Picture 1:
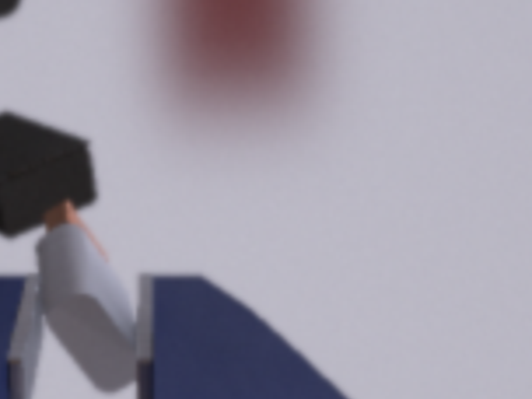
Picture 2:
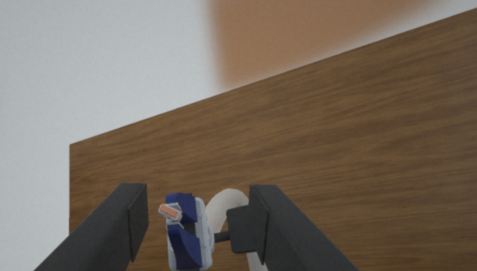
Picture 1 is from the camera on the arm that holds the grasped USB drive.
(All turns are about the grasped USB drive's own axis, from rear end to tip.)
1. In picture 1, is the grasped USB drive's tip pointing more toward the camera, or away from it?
away

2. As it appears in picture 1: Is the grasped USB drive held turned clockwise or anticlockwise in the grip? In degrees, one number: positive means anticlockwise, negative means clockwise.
31

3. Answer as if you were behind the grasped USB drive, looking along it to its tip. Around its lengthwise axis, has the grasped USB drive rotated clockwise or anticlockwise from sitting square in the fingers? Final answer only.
anticlockwise

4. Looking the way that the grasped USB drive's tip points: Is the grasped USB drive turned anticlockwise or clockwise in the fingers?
anticlockwise
